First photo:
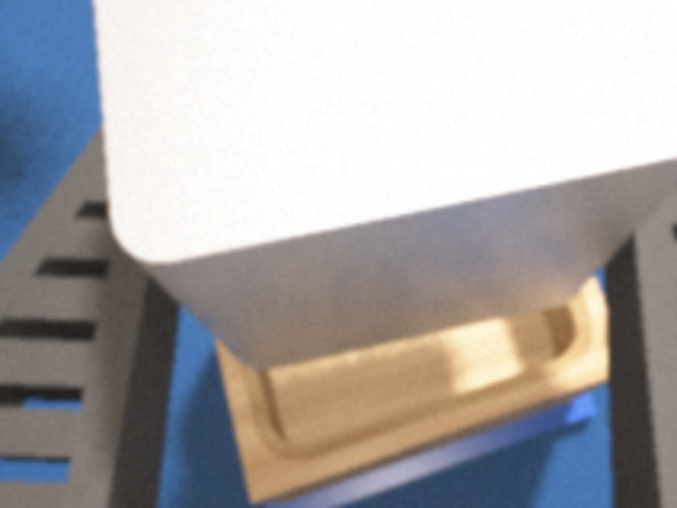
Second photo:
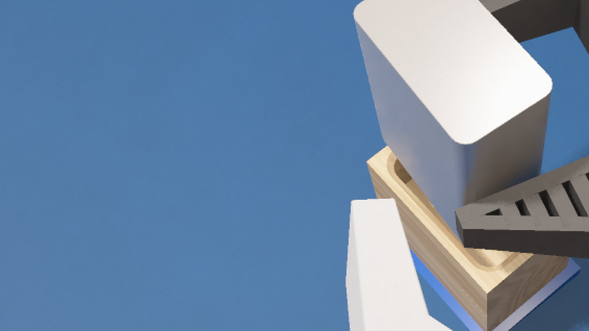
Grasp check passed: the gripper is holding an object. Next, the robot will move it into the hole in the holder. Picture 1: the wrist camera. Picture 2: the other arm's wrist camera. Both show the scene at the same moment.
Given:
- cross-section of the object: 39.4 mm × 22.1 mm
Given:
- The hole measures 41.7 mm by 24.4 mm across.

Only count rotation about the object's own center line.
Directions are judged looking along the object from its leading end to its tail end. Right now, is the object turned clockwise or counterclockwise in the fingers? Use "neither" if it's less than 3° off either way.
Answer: clockwise
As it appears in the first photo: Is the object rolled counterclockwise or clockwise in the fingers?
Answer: counterclockwise
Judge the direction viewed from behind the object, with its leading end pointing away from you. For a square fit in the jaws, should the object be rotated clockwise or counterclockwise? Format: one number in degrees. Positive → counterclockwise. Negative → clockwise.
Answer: -14
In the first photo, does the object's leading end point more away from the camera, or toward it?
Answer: away
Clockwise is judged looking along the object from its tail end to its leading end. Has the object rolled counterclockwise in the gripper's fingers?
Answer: yes
